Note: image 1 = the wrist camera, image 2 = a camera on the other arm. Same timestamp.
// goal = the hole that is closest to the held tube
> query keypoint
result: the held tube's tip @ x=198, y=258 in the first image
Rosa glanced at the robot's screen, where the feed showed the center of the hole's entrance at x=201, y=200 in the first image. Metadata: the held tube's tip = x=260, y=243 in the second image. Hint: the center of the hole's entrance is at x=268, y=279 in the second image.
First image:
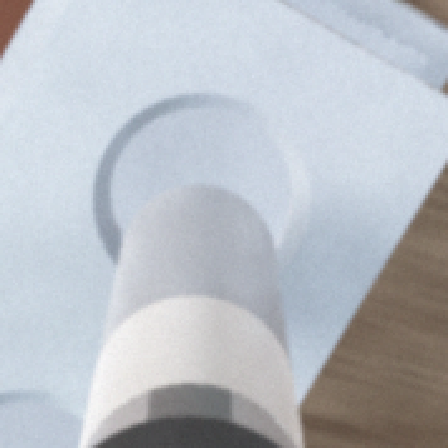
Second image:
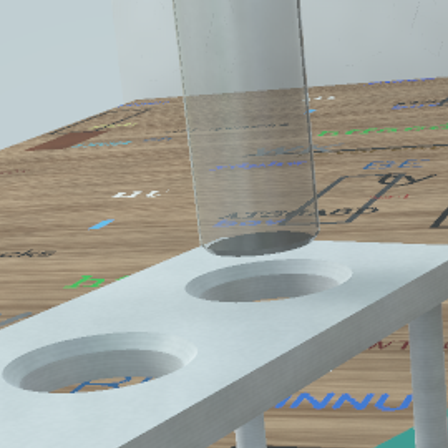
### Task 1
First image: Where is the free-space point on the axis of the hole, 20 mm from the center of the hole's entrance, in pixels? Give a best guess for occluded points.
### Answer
x=201, y=236

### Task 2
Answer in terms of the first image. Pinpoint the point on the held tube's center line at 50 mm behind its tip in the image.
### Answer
x=194, y=383

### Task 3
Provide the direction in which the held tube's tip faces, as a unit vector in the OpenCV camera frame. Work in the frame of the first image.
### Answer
[0.05, -0.10, 0.99]

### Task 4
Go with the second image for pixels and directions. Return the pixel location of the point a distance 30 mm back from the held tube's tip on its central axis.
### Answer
x=237, y=17

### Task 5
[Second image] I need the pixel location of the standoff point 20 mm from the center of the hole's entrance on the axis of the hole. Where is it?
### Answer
x=255, y=137

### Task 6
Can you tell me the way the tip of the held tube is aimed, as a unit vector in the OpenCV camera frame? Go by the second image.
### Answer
[0.12, 0.94, 0.31]

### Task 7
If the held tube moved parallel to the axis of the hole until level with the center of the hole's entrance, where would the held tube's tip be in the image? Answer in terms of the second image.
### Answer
x=264, y=288

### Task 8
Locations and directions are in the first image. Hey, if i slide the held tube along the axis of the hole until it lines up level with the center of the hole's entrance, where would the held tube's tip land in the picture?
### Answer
x=198, y=246

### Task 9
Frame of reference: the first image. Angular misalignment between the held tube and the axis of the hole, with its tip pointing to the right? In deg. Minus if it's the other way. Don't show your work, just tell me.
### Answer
0

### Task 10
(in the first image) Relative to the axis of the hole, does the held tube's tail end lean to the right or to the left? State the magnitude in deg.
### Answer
0°

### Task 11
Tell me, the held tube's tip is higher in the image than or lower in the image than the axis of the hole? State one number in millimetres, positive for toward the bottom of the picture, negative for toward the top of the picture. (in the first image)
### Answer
5.1

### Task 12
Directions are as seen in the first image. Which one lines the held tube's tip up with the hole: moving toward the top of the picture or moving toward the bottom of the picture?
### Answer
Up
